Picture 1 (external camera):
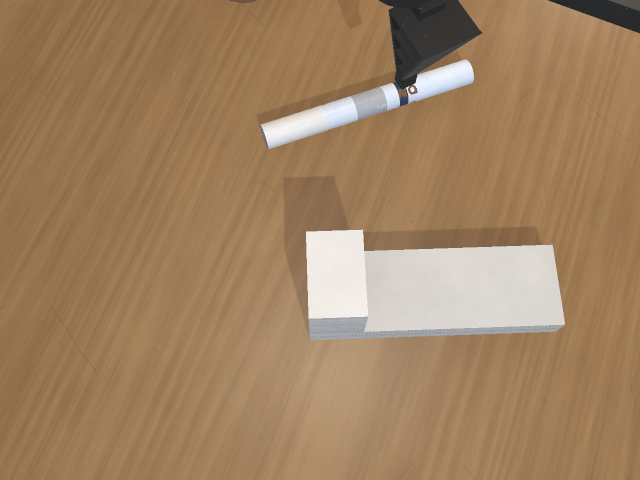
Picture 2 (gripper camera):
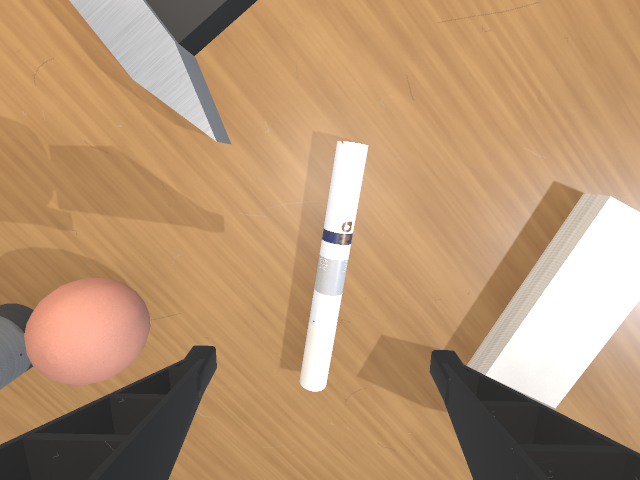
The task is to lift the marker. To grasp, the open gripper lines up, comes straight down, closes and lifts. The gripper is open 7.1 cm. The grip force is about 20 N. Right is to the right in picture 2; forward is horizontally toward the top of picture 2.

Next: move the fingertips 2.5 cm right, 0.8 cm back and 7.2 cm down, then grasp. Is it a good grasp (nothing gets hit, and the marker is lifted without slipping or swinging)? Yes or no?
No

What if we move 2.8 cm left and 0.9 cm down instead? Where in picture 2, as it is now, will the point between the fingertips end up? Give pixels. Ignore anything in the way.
(246, 345)

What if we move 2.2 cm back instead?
(322, 416)

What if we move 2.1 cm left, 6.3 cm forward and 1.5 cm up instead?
(237, 168)

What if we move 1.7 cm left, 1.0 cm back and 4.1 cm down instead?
(287, 327)
